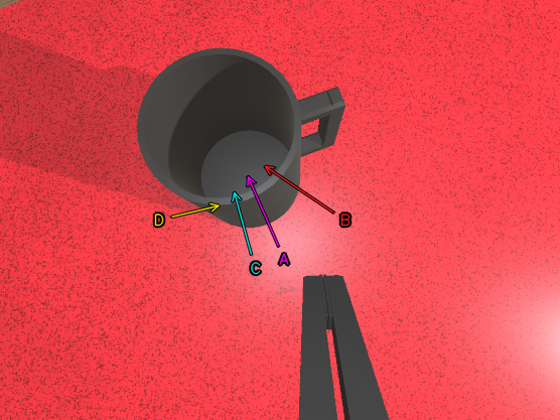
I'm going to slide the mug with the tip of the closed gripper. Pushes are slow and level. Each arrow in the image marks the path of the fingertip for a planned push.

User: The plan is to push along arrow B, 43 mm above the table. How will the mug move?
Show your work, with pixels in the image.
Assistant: The push goes from [333, 212] to [265, 166].
In the image, it goes mostly left.
The center of mass is at [248, 158]. Projected to the push's height, it's at [246, 154].
The push's line passes through the center of mass.
Pushing left, through the center of mass, slides it with almost no turn.
Answer: It slides along with almost no turn.
